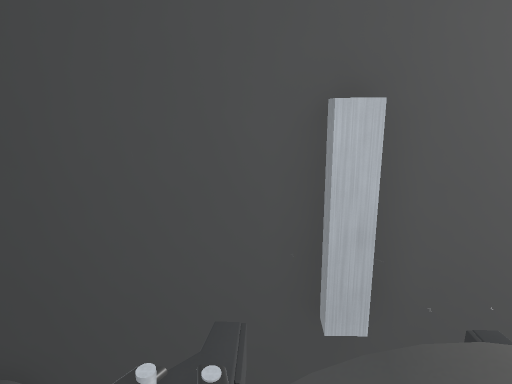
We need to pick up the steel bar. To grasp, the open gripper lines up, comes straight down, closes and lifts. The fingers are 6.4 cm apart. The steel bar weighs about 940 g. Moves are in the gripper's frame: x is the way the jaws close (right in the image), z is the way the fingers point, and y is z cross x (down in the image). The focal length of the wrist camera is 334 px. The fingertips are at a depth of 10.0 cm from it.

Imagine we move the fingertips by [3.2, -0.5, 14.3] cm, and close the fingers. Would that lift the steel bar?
Yes

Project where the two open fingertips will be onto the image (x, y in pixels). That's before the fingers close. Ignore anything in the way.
[303, 202] and [394, 204]

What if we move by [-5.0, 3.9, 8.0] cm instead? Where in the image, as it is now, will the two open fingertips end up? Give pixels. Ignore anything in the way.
[167, 304] and [279, 308]

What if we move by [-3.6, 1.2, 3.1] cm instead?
[163, 315] and [321, 320]

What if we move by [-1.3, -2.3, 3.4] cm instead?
[219, 233] and [386, 237]

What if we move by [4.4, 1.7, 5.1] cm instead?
[347, 303] and [489, 307]

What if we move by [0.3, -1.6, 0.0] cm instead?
[255, 300] and [479, 307]

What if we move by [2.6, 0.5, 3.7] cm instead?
[315, 296] and [473, 301]

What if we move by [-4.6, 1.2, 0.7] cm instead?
[110, 357] and [302, 364]
